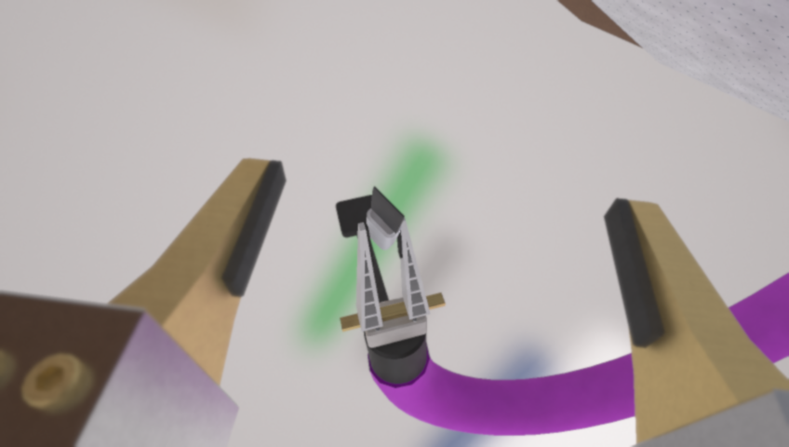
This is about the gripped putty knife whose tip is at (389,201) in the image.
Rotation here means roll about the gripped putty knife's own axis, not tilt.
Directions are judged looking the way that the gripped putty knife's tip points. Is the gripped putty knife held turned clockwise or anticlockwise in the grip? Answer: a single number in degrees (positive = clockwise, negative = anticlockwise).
+31
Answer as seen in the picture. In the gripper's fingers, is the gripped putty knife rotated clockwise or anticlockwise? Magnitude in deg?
31° anticlockwise
